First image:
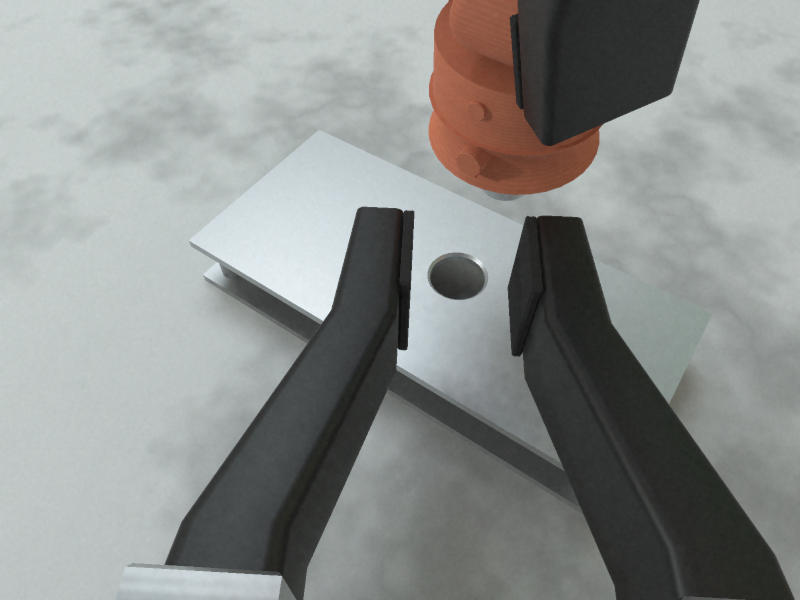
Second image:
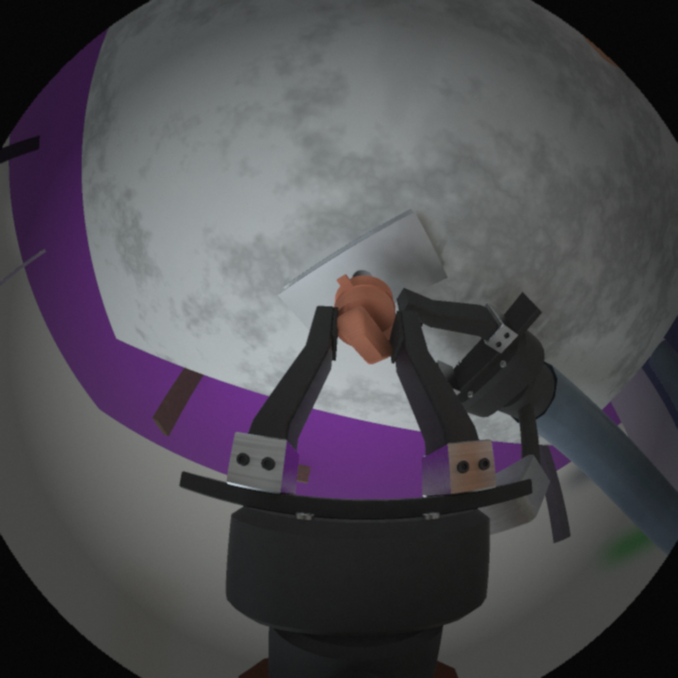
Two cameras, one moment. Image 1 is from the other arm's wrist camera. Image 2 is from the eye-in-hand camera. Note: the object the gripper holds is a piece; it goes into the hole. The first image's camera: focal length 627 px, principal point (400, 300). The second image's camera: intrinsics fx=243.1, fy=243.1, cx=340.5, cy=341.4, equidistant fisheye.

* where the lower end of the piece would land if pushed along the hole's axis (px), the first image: (488, 271)
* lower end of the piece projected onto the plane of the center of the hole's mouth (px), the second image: (364, 269)
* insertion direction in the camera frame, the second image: [0.11, -0.63, 0.77]
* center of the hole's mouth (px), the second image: (362, 279)
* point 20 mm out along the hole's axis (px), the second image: (361, 292)
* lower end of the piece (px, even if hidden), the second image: (363, 288)
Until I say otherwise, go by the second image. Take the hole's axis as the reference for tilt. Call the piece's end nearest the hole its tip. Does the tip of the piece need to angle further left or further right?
Further right
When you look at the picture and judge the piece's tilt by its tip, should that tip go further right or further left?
The tip should go further right.
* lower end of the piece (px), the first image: (504, 181)
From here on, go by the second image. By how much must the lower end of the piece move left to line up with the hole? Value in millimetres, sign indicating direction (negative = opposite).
+1
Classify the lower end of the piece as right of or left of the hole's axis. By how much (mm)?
right, 1 mm
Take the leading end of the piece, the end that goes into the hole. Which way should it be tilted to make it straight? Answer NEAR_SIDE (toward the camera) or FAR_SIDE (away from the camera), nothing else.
FAR_SIDE
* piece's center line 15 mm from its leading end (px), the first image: (513, 125)
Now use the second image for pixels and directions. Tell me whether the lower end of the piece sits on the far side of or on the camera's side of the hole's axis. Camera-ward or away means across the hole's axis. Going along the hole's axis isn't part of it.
camera's side
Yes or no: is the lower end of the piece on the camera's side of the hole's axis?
yes
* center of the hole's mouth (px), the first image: (457, 275)
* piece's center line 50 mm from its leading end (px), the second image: (366, 348)
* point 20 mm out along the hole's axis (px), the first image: (464, 218)
